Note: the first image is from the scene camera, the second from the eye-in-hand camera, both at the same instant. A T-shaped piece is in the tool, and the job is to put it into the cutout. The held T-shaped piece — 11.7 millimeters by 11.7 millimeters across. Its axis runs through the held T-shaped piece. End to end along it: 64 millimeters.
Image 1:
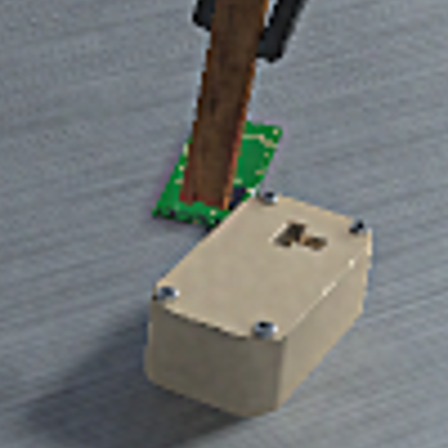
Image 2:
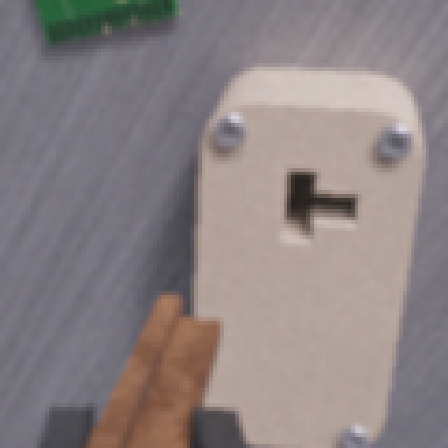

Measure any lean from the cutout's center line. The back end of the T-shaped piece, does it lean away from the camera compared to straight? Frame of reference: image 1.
Yes
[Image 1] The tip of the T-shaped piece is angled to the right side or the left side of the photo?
It is angled to the left side.
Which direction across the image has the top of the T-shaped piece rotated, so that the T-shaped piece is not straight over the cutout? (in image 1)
Right
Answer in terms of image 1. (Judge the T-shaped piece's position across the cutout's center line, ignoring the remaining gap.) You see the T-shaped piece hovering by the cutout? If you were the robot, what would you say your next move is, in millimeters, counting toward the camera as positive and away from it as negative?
-10.0 mm
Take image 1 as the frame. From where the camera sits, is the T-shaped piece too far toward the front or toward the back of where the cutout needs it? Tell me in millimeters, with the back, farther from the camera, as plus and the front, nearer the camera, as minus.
-10.0 mm
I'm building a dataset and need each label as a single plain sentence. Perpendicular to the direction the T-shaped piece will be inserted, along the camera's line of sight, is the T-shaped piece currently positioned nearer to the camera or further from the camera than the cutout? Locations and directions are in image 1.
It is positioned nearer to the camera.
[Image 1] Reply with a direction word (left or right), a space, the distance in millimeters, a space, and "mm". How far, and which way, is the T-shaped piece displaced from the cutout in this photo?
left 27.2 mm
